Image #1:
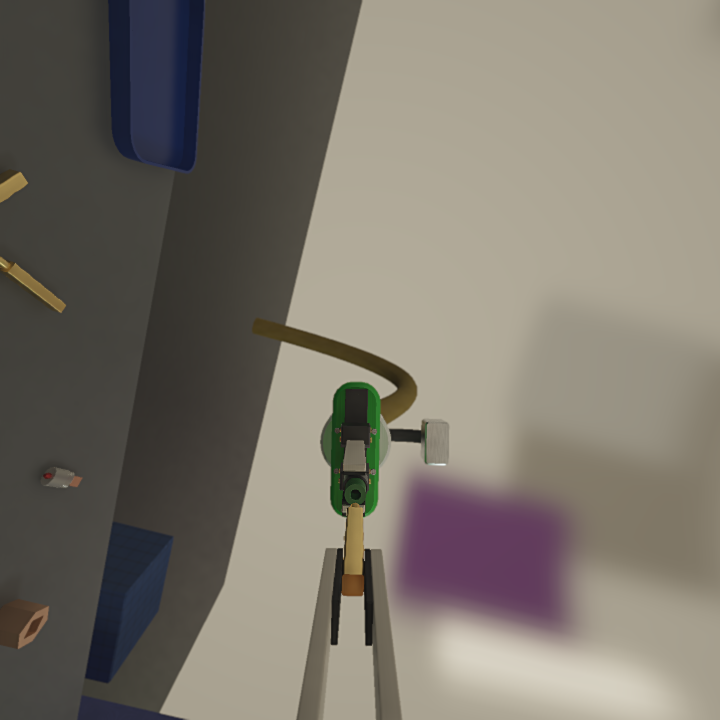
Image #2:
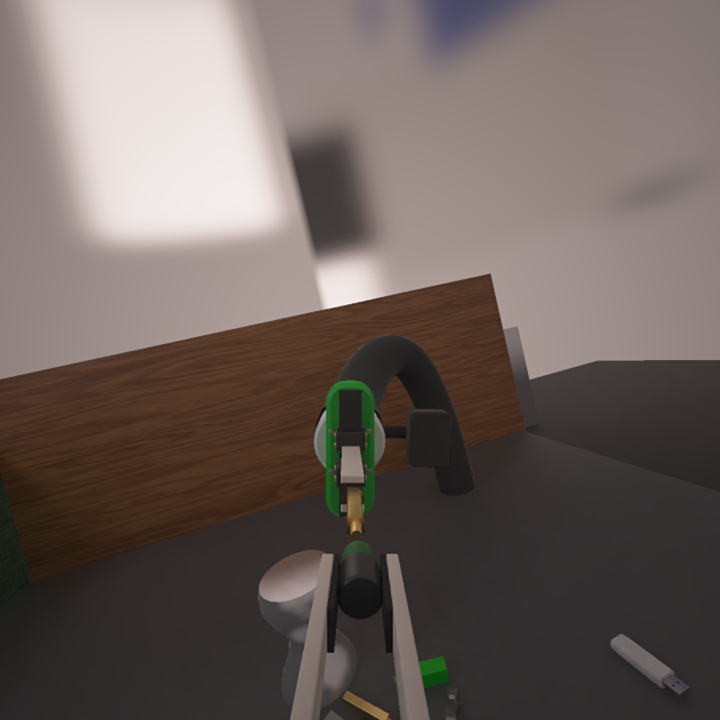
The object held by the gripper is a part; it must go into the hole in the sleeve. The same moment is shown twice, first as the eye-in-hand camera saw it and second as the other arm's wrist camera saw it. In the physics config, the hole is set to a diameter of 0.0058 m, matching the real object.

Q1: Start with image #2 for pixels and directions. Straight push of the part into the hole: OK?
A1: Yes. It's lined up and straight, so push it straight in.
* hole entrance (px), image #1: (355, 494)
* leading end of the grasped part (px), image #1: (355, 507)
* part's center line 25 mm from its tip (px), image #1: (354, 533)
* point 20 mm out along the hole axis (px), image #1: (354, 511)
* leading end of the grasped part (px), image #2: (356, 535)
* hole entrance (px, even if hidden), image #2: (358, 555)
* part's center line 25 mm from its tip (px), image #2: (354, 510)
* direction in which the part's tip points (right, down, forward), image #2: [0.04, 0.00, -1.00]
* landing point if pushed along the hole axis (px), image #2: (357, 555)
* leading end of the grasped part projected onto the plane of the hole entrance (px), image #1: (355, 495)
